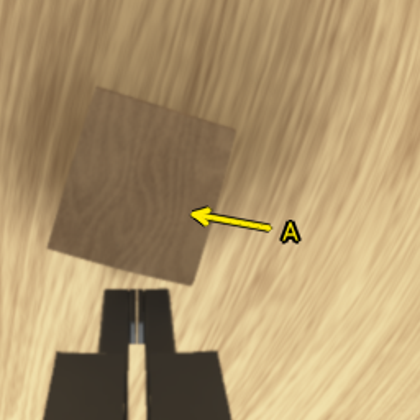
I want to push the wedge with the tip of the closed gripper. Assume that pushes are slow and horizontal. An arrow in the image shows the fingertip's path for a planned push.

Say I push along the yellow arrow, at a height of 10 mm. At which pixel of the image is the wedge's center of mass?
(138, 200)

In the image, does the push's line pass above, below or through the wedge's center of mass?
Through it

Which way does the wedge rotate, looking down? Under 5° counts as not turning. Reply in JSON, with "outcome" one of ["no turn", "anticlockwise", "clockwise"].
{"outcome": "no turn"}
